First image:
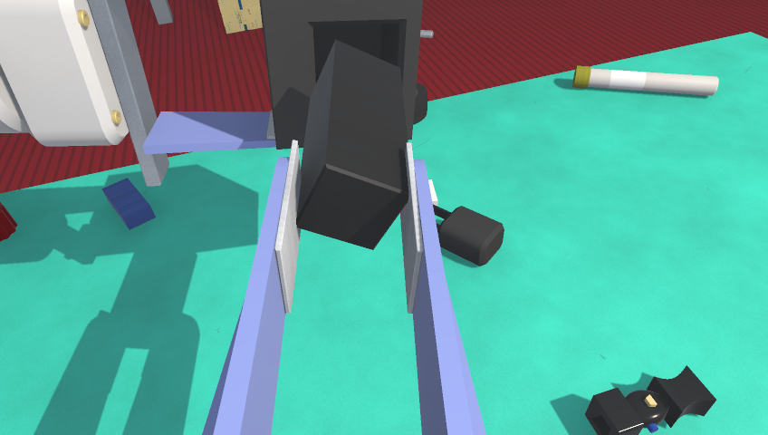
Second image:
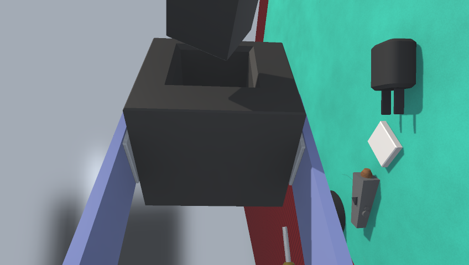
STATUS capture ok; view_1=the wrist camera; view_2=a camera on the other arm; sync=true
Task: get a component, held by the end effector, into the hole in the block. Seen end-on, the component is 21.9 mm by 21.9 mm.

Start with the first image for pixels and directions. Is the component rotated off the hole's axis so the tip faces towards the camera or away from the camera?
towards
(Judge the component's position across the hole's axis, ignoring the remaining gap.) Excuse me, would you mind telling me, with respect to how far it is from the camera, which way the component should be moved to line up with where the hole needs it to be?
Farther from the camera
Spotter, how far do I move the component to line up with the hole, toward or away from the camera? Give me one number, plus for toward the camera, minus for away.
-2.3 mm
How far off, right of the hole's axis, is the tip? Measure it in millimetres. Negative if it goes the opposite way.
-2.7
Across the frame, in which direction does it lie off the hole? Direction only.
left
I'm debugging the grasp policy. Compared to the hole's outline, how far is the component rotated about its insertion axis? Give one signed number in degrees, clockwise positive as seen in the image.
23°
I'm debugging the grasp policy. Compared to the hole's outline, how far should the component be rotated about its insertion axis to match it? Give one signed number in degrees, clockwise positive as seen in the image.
-23°
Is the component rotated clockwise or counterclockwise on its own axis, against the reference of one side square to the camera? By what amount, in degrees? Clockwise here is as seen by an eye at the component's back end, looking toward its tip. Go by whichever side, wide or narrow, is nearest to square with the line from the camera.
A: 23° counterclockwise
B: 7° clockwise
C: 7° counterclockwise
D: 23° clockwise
D
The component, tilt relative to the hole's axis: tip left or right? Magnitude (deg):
right, 12°
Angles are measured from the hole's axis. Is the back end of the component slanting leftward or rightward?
It slants leftward.
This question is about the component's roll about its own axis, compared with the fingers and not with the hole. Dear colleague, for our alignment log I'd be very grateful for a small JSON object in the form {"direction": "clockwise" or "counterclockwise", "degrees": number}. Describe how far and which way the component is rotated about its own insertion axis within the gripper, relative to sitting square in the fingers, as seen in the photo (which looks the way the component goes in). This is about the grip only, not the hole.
{"direction": "clockwise", "degrees": 23}
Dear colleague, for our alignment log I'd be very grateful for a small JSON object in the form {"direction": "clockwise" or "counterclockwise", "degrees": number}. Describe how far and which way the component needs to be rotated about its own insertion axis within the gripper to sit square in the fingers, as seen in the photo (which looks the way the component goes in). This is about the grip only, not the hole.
{"direction": "counterclockwise", "degrees": 23}
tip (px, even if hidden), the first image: (354, 81)
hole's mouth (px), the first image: (357, 69)
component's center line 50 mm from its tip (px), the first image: (352, 185)
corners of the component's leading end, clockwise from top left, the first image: (336, 40), (397, 67), (369, 117), (312, 95)
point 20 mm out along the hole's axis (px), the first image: (368, 93)
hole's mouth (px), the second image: (214, 63)
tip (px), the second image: (210, 33)
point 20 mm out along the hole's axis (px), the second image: (214, 10)
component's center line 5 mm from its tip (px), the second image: (212, 20)
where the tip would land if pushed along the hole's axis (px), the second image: (210, 67)
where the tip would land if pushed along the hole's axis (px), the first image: (348, 66)
